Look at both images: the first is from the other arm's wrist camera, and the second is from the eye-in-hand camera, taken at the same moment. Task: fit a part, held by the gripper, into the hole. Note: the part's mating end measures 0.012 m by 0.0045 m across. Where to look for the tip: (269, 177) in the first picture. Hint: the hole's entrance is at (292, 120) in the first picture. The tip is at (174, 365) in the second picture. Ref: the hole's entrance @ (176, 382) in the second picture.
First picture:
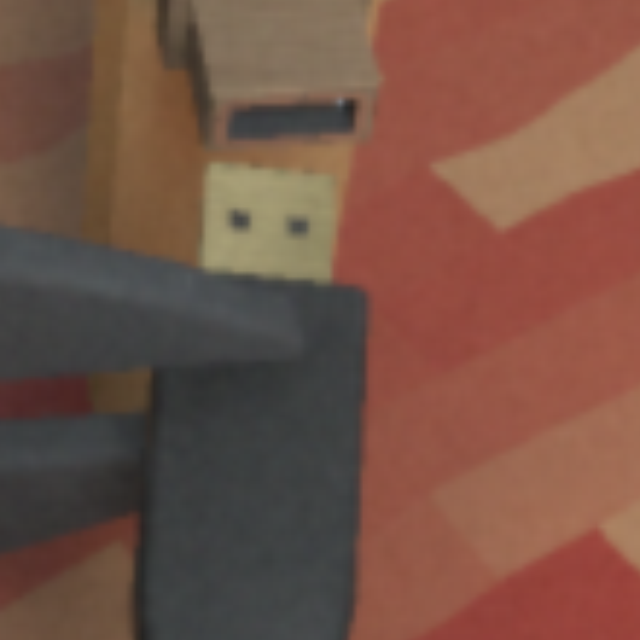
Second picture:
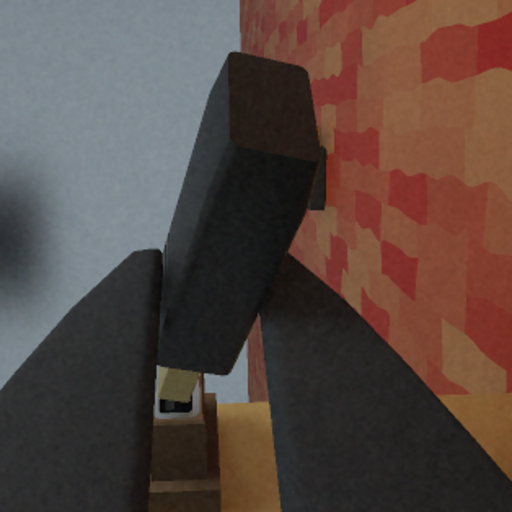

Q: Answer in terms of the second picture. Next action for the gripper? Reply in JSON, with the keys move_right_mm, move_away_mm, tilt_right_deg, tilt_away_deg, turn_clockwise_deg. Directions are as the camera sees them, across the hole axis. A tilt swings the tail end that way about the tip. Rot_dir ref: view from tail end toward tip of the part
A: {"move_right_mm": 0.0, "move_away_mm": 3.3, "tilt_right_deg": -14, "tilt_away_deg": 13, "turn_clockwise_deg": -1}
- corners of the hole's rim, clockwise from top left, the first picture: (229, 107), (359, 98), (352, 132), (225, 141)
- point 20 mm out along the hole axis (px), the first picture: (331, 287)
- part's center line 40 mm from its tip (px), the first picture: (242, 597)
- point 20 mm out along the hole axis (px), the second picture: (169, 279)
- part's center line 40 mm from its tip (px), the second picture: (251, 157)
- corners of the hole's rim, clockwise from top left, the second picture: (161, 355), (191, 354), (192, 412), (158, 413)
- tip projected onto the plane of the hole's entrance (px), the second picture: (176, 398)
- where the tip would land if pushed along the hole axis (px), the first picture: (257, 123)

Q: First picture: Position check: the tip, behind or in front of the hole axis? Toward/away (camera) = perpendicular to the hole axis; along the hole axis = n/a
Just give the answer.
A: in front

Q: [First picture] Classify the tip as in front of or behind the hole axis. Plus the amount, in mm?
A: in front, 0.7 mm
